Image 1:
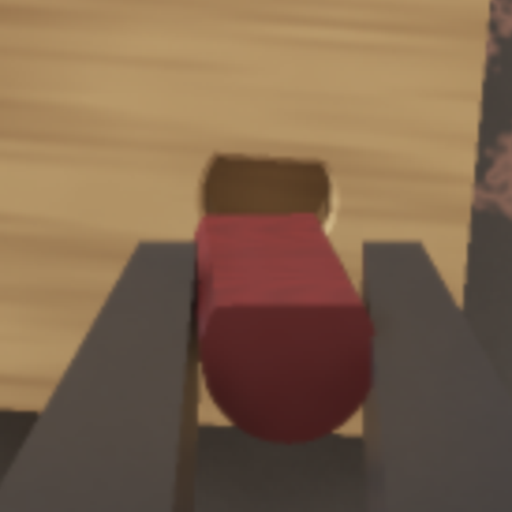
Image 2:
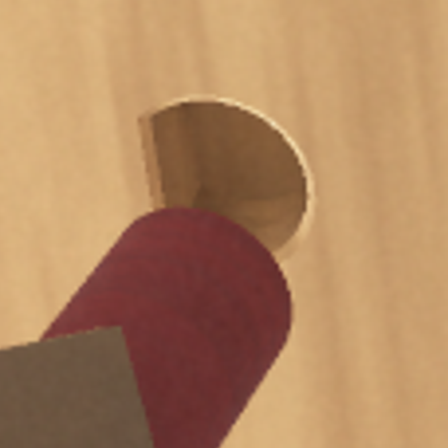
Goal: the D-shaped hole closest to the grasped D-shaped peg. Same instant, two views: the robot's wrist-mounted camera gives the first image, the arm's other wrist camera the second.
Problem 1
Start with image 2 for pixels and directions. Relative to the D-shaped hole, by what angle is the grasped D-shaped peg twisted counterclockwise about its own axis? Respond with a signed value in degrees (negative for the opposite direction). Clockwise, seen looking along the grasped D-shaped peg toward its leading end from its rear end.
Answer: 4

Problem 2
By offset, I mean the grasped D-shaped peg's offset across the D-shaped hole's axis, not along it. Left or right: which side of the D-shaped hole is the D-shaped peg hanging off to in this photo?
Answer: right

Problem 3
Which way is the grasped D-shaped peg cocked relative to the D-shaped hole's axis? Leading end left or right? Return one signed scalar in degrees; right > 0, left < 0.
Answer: 7
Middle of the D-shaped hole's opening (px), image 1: (267, 199)
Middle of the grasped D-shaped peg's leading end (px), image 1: (259, 252)
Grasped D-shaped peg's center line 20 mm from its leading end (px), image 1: (272, 298)
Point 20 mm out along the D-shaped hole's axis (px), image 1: (265, 264)
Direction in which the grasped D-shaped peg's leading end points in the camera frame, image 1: [-0.06, -0.02, 1.00]
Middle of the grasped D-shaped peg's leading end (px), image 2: (197, 295)
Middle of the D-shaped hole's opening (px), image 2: (211, 189)
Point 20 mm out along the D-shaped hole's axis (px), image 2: (128, 378)
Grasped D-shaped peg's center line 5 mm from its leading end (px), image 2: (165, 340)
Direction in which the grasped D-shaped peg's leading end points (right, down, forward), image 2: [0.39, -0.40, 0.83]
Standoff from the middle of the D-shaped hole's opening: 11 mm
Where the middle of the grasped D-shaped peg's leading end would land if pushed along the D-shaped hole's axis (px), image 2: (240, 195)
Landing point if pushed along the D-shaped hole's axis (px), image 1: (260, 217)

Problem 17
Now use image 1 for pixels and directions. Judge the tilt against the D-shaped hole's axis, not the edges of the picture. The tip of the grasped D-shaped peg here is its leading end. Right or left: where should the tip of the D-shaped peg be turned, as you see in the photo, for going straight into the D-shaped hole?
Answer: right
